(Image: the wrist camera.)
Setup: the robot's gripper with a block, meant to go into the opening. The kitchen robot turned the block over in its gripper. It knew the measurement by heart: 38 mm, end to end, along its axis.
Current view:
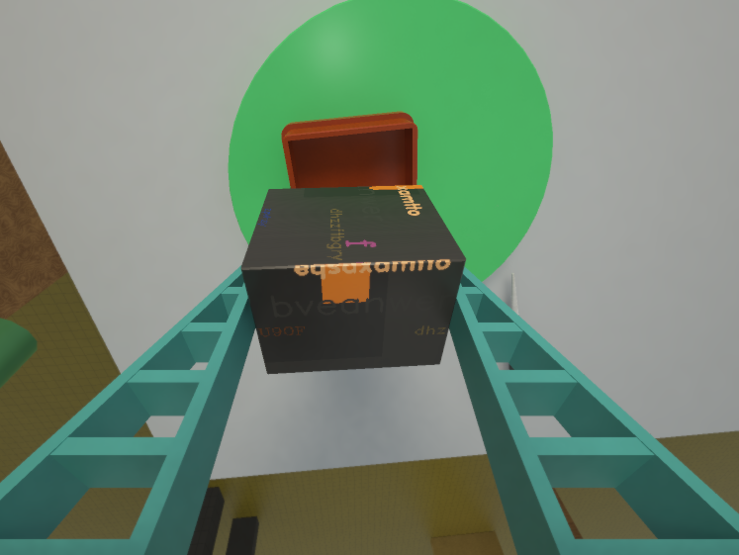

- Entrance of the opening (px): x=354, y=181
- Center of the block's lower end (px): x=346, y=235
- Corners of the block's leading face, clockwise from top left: x=268, y=188, x=421, y=184, x=409, y=274, x=283, y=279
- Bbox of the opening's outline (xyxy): [287, 128, 412, 228]
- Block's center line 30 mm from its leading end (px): x=352, y=298
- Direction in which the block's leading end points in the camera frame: [-0.07, -0.58, 0.81]
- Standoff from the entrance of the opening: 30 mm
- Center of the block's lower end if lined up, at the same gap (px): x=362, y=208
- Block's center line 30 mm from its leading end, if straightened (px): x=354, y=288
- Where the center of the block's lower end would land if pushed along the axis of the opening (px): x=341, y=204
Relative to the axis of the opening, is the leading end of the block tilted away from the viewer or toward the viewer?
Toward
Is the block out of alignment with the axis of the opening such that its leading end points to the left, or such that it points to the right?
Right
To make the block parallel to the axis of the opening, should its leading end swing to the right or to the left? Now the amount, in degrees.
Left, 2°
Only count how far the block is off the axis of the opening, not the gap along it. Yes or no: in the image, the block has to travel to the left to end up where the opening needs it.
No
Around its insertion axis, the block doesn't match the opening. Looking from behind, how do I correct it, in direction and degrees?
Counter-clockwise by 4°
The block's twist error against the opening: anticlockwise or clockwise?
The twist error is clockwise.
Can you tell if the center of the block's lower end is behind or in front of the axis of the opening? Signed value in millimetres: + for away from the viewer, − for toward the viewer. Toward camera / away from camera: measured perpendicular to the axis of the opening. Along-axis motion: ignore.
8
